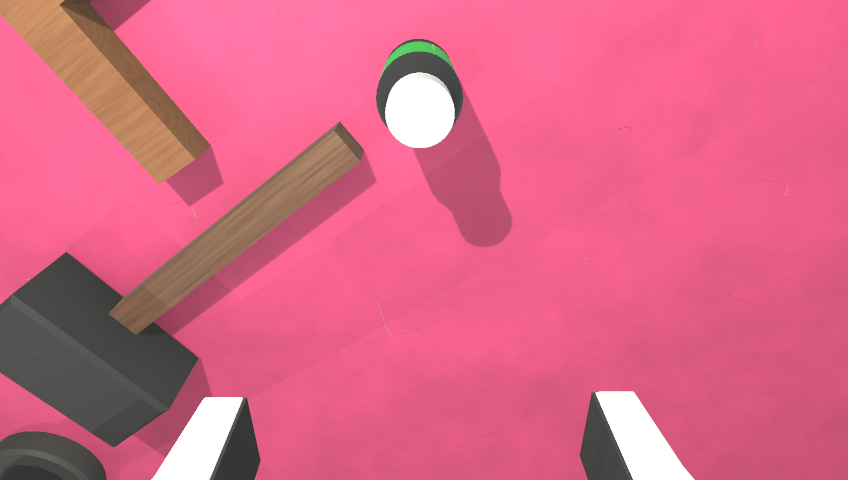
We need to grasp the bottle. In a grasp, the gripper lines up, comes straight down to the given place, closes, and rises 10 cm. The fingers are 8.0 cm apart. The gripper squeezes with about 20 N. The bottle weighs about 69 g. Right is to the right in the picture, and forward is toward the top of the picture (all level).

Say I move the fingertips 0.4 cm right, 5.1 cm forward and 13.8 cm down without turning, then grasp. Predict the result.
It's held firmly, and lifts cleanly.

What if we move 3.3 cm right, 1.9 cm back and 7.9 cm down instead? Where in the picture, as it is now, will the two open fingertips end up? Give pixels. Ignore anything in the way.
(400, 307) and (600, 305)

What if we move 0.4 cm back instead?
(256, 442) and (582, 437)

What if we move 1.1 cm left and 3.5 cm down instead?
(248, 339) and (513, 336)
